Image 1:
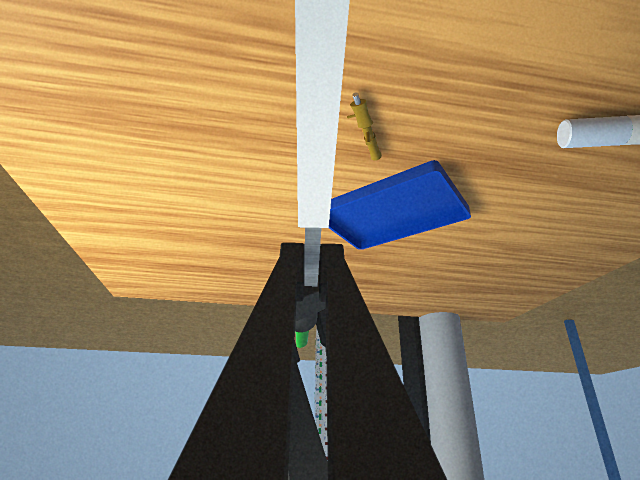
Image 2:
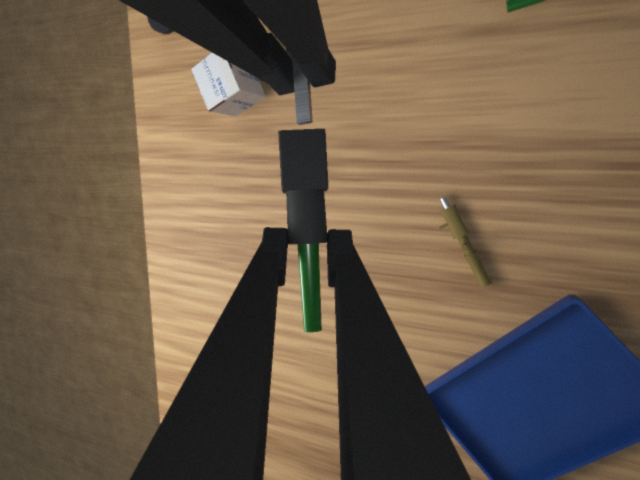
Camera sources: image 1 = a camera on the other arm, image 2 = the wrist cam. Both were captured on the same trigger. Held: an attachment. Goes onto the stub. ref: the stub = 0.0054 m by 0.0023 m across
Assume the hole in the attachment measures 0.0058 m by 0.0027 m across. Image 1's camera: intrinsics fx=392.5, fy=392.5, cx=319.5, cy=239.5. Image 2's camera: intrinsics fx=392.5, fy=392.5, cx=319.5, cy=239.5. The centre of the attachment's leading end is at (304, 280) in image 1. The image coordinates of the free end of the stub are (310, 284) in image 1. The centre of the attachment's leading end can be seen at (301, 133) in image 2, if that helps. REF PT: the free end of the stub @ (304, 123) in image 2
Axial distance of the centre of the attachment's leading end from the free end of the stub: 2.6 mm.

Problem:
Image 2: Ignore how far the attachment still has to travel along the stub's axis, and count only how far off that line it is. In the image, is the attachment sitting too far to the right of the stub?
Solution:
No
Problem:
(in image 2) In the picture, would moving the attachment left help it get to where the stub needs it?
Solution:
No
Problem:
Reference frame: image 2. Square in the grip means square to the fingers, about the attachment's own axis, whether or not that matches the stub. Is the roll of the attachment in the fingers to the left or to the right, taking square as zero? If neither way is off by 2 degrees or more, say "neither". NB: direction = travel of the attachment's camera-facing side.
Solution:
neither
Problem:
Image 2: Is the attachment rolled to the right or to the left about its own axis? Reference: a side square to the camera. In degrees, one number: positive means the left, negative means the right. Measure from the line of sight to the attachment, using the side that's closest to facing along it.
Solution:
-0.4
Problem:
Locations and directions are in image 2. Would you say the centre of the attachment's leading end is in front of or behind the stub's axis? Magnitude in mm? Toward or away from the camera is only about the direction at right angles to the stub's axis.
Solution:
behind, 4 mm
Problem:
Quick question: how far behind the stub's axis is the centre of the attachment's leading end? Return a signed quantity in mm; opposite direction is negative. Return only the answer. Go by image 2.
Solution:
4
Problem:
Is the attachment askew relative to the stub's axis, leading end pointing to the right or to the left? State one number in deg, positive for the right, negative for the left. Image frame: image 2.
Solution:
0.8
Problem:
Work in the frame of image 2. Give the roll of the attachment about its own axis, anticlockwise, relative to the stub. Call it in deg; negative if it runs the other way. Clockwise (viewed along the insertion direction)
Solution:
-26.0
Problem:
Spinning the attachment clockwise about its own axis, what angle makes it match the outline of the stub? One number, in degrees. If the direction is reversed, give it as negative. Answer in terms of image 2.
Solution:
-26.0
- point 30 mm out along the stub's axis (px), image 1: (309, 314)
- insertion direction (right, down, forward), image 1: [0.04, -0.57, -0.82]
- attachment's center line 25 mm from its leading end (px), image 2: (305, 201)
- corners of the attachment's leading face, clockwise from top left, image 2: (277, 130), (325, 128), (323, 136), (280, 138)
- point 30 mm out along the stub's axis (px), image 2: (310, 206)
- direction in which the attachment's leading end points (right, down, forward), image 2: [-0.05, -1.00, -0.03]
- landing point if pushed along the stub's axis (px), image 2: (301, 126)
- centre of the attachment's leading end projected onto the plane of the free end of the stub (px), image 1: (304, 277)
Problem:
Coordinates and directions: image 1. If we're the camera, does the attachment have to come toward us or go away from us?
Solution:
toward us
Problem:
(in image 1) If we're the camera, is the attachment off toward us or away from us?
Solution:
away from us
